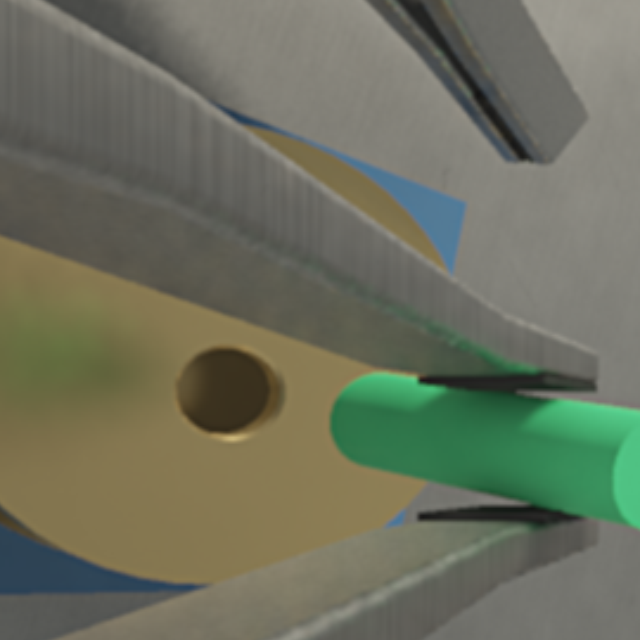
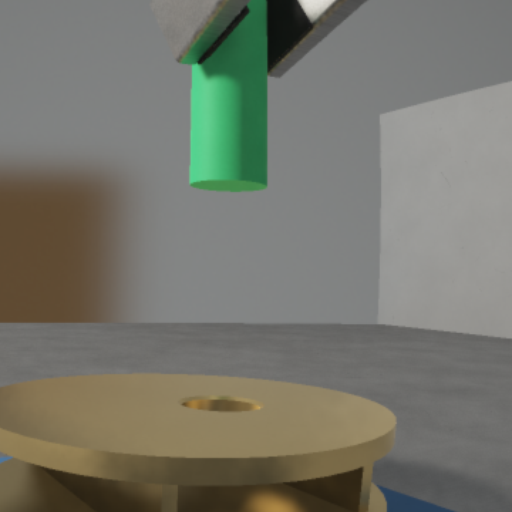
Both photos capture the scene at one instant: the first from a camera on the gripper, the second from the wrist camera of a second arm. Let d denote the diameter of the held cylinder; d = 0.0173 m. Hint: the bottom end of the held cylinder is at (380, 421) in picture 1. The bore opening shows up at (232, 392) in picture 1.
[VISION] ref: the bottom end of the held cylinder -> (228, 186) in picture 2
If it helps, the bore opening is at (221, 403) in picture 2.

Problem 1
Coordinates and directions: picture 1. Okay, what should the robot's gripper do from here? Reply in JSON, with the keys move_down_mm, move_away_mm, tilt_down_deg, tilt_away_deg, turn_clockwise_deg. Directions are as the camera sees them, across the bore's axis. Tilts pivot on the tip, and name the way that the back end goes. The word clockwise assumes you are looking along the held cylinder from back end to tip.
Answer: {"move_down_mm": -0.2, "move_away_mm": 0.0, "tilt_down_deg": 0, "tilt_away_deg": 0, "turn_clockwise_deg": 0}
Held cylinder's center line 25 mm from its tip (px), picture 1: (471, 437)
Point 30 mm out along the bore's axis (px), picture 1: (318, 408)
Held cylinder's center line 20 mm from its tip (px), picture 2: (229, 100)
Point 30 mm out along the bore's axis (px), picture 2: (226, 269)
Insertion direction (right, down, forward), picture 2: [-0.03, 1.00, 0.09]
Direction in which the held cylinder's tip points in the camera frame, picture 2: [-0.03, 1.00, 0.09]
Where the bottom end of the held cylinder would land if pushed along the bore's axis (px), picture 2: (221, 403)
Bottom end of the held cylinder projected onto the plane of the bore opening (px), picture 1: (232, 393)
